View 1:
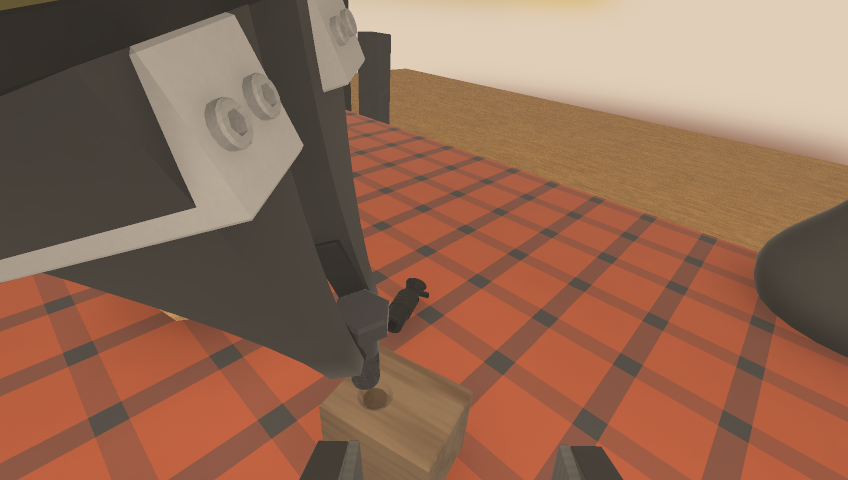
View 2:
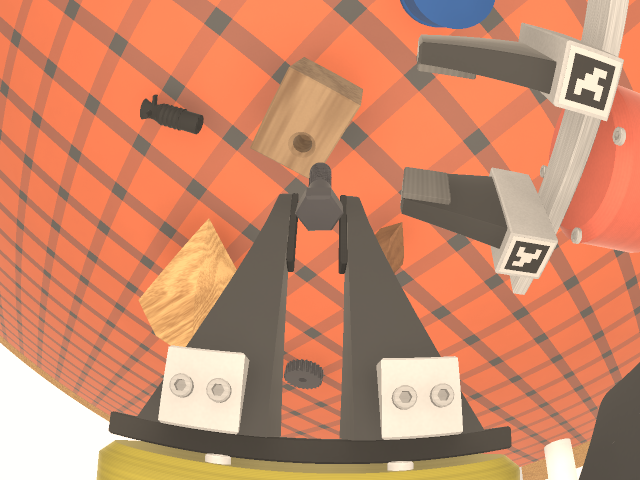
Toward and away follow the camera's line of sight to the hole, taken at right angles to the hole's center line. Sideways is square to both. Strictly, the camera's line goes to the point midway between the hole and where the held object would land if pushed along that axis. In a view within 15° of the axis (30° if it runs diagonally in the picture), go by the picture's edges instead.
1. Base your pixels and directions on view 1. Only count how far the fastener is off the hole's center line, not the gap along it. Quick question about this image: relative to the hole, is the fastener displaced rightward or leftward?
It's displaced leftward.
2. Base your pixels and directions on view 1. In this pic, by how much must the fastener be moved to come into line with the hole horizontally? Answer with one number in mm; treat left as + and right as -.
-2.8 mm
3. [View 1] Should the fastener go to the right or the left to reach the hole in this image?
The right
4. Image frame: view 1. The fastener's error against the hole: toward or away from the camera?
Toward
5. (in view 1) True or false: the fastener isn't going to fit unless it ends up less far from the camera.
False
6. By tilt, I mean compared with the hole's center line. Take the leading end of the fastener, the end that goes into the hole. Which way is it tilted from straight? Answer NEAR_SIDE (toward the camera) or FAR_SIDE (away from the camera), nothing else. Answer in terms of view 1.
FAR_SIDE
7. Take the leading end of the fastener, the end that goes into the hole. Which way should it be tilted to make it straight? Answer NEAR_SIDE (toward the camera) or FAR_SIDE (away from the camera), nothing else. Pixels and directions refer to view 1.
NEAR_SIDE
